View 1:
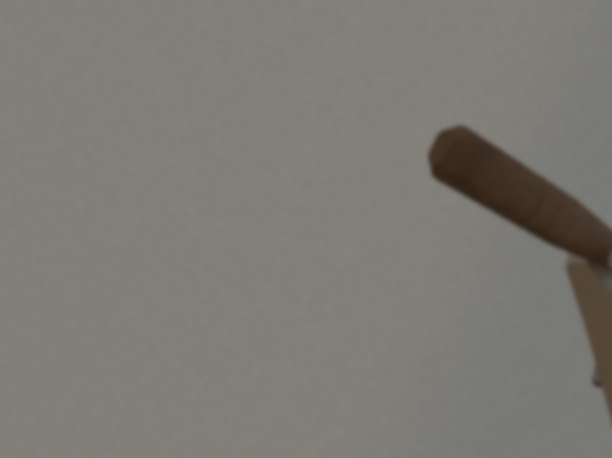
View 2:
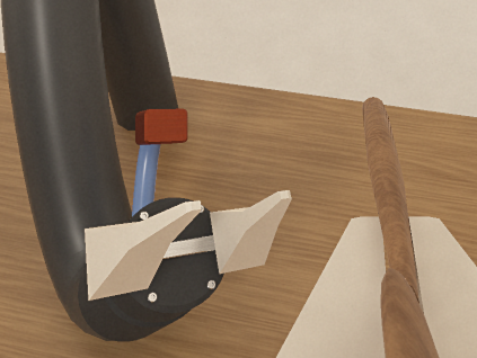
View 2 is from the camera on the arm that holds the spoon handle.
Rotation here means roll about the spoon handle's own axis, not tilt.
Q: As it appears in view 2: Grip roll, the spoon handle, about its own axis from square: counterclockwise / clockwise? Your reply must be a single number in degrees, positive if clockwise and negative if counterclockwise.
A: -21
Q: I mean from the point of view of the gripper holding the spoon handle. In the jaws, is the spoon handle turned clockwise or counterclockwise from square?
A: Counterclockwise
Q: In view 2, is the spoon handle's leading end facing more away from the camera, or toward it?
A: Away
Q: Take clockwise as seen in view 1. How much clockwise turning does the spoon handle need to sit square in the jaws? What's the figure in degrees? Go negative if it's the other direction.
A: -21
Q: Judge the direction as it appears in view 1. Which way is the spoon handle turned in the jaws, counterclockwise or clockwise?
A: Clockwise
